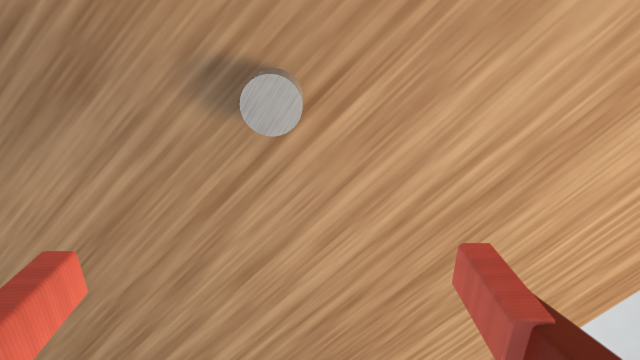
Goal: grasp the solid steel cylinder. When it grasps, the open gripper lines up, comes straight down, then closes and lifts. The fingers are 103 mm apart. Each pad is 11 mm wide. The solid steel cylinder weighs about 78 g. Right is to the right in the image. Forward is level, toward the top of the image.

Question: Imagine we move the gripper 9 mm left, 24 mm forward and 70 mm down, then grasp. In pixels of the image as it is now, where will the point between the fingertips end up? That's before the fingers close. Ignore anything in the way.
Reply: (260, 121)

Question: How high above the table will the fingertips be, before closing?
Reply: 13 mm

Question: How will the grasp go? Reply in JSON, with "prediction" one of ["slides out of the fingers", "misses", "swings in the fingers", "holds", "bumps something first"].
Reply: {"prediction": "holds"}
